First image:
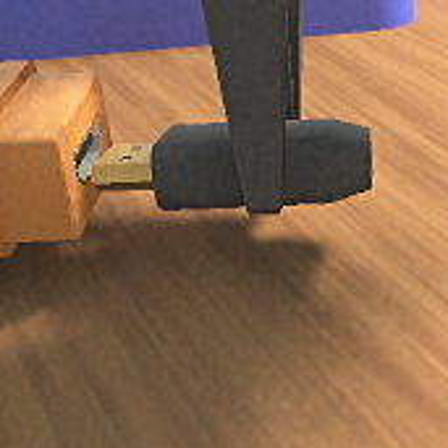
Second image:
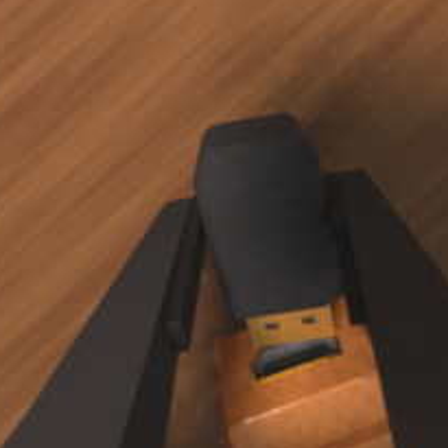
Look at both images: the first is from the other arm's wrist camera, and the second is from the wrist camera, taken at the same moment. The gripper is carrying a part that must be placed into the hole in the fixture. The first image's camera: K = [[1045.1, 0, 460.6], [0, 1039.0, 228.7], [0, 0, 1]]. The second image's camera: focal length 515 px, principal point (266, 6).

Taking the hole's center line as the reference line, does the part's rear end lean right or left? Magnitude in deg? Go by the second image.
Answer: 0°

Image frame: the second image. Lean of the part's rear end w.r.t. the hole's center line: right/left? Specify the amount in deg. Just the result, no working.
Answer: 0°

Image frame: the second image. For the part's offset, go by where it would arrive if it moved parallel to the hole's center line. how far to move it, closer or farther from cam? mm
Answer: closer, 2.4 mm

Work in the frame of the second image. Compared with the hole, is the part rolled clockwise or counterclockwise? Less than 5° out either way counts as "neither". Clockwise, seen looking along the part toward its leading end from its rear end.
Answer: Clockwise

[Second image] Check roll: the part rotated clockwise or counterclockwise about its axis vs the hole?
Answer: Clockwise
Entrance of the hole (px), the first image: (89, 151)
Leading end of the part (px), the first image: (103, 168)
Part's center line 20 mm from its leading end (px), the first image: (240, 163)
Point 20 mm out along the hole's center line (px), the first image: (226, 146)
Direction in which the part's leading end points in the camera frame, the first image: [-1.00, 0.05, -0.06]
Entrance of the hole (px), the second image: (294, 353)
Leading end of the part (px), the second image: (294, 331)
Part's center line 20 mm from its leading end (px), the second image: (272, 235)
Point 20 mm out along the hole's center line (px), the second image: (271, 256)
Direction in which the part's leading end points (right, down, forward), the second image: [0.19, 0.94, 0.26]
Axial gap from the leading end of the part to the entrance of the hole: 1.8 mm
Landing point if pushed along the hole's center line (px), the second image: (296, 339)
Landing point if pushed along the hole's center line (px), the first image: (90, 169)

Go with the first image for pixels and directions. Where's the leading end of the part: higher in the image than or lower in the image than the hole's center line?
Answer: Lower
